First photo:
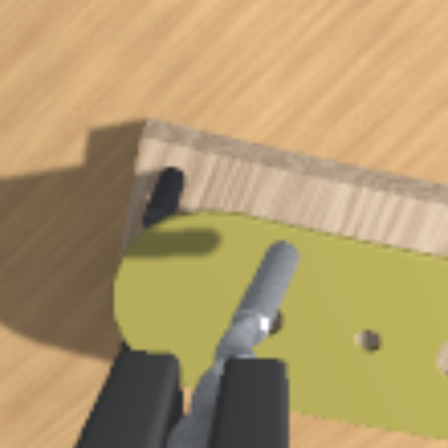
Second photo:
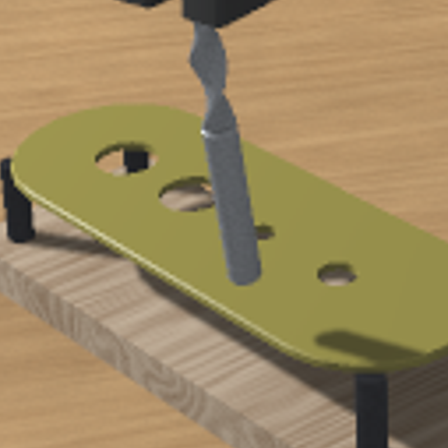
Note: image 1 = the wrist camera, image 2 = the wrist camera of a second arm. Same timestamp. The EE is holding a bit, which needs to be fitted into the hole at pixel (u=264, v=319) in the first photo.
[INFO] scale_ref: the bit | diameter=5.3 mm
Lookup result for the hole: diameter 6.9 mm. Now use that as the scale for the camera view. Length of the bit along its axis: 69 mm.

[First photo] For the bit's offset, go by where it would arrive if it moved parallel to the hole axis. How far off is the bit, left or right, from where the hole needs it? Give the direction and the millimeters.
1.4 mm right
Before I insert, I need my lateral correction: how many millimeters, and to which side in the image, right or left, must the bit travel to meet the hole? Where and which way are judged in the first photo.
1.4 mm, left
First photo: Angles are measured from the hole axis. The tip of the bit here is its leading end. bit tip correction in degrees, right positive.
-5.7
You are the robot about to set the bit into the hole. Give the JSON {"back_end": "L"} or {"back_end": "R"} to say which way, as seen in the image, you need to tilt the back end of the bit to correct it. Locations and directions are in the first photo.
{"back_end": "R"}
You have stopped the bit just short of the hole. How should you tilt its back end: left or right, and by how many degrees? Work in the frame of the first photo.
Right, 5.7°
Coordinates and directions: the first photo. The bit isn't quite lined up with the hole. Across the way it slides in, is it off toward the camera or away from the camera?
toward
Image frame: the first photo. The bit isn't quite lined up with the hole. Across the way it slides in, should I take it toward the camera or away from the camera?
away
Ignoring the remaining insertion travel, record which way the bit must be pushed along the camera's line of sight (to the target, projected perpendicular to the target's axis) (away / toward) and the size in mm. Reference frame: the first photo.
Away, 19.1 mm
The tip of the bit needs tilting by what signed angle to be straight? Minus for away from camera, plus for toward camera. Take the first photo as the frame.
+11.5°
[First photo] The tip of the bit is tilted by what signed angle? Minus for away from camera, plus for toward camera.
-11.5°
